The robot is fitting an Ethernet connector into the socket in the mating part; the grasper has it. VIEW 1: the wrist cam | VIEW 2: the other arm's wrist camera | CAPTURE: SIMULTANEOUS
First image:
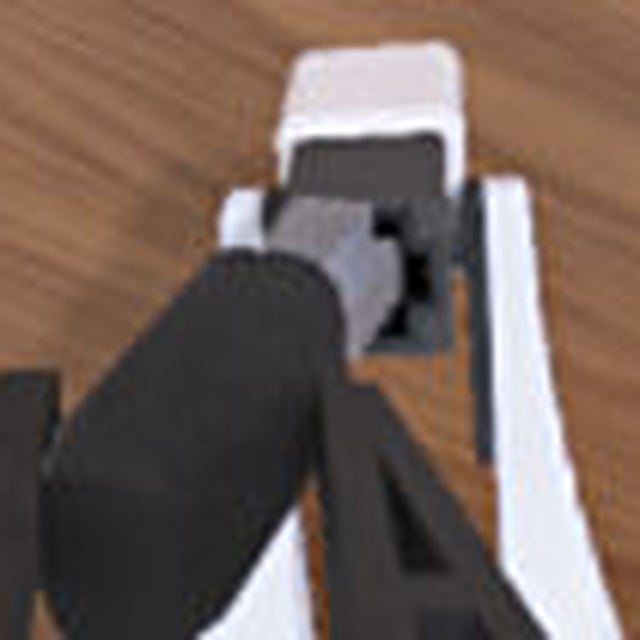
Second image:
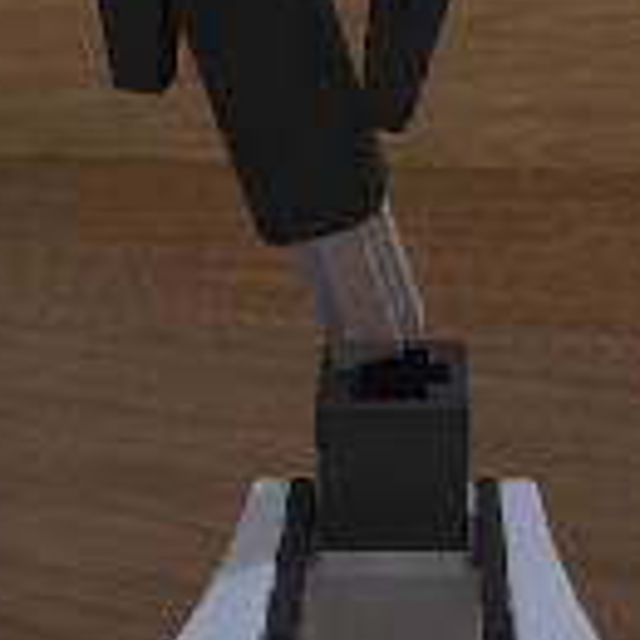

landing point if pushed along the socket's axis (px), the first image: (340, 248)
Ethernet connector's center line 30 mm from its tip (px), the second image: (277, 65)
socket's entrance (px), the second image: (393, 372)
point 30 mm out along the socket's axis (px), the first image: (353, 466)
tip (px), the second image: (373, 339)
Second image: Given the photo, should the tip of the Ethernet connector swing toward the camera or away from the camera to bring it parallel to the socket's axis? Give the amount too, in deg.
0 deg
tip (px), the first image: (339, 259)
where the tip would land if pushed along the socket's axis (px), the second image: (373, 358)
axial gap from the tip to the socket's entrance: 2.2 mm
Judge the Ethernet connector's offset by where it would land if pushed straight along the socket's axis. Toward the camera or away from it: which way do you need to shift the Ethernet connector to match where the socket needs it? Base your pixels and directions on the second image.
Toward
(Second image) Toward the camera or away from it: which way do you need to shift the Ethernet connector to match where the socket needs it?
Toward
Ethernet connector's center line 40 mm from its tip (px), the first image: (142, 522)
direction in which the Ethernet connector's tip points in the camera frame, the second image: [0.29, 0.89, 0.36]
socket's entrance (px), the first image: (367, 280)
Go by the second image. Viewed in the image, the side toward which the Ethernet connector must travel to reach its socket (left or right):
Right
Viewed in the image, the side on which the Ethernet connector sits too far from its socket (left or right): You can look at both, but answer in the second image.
Left
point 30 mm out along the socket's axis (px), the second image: (391, 81)
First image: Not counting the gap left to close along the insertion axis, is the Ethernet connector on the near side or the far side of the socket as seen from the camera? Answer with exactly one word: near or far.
near
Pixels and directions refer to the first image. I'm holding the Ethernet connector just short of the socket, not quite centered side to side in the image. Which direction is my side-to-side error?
Leftward.
